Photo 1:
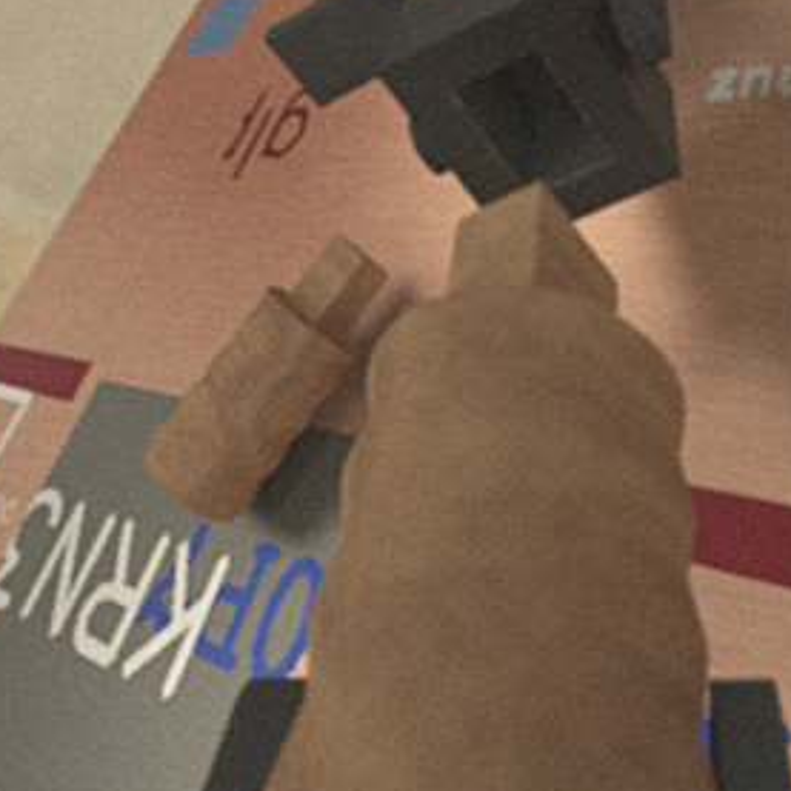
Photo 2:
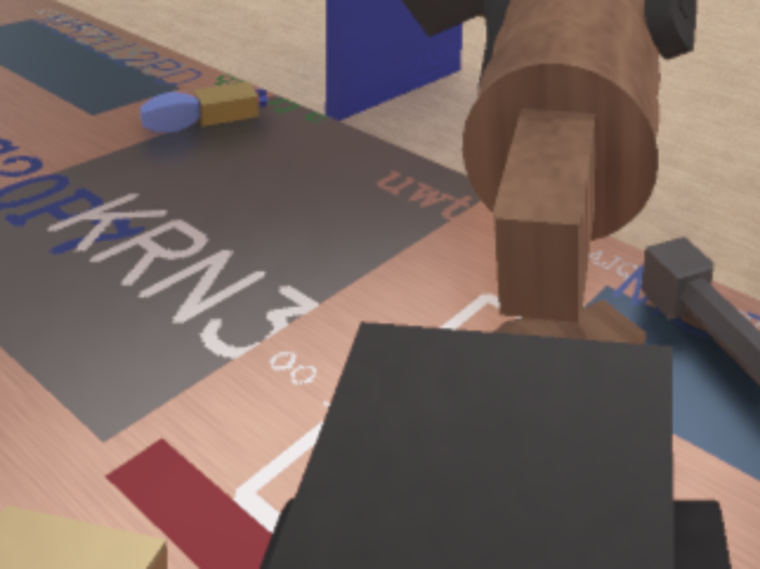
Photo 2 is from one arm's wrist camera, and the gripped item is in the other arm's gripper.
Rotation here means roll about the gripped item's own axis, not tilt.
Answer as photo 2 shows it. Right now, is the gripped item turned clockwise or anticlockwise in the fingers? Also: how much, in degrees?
29 degrees clockwise
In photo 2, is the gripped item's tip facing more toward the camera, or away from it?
toward
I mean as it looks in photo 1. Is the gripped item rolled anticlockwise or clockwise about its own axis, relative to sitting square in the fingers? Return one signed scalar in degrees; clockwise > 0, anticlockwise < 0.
-29
